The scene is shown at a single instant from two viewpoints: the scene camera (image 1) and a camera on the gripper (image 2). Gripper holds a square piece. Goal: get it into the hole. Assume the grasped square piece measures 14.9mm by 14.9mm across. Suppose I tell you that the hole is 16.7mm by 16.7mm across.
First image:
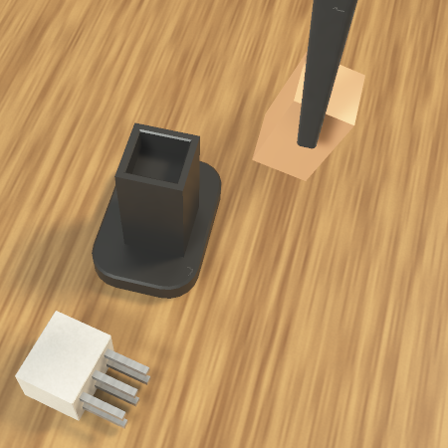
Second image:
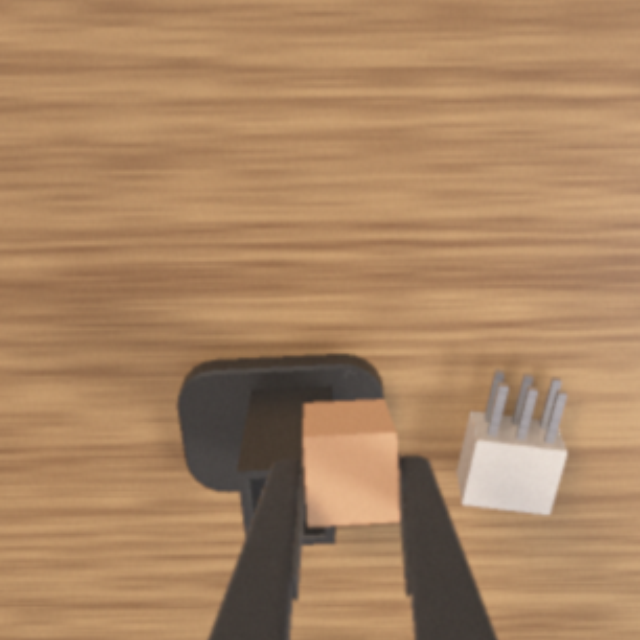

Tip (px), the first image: (285, 147)
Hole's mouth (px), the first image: (158, 155)
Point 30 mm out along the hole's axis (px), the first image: (154, 93)
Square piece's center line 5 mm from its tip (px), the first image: (292, 137)
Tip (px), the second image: (346, 440)
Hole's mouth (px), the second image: (287, 508)
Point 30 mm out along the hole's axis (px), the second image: (280, 585)
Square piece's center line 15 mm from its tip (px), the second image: (349, 460)
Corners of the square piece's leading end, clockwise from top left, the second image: (304, 403), (384, 399), (387, 476), (308, 481)
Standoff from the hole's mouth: 39.3 mm
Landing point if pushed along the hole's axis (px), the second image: (346, 352)
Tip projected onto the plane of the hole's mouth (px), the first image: (272, 225)
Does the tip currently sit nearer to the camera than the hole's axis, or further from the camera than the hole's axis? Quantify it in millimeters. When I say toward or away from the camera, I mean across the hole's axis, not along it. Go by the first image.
24.1 mm nearer
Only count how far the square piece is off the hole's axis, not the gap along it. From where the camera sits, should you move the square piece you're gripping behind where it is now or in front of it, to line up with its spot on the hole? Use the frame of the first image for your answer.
Behind
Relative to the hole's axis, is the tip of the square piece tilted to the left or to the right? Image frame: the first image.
Left
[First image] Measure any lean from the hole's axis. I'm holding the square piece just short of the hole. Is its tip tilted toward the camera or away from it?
Away from the camera.
